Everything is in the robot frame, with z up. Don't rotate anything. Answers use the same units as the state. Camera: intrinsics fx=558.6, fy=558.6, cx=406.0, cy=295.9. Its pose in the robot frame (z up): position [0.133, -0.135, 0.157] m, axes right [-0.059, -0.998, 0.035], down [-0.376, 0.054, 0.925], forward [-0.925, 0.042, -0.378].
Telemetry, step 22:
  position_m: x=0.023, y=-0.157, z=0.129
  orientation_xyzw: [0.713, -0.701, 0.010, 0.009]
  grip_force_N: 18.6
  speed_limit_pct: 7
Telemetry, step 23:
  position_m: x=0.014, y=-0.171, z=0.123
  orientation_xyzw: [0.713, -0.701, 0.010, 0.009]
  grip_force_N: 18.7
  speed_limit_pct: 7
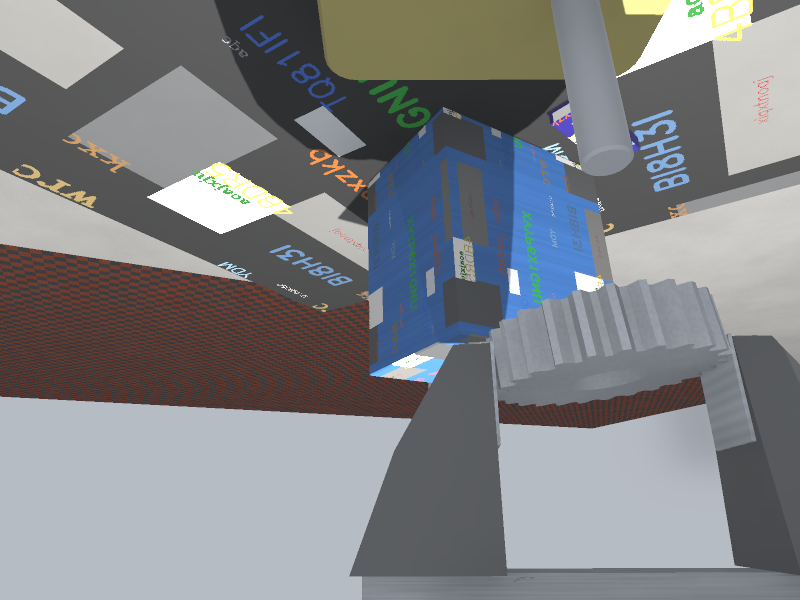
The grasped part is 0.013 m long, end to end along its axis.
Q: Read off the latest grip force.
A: 18.7 N

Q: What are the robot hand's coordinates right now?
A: x=0.014, y=-0.171, z=0.123

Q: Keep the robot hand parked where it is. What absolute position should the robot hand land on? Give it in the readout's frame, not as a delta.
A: x=0.014, y=-0.171, z=0.123
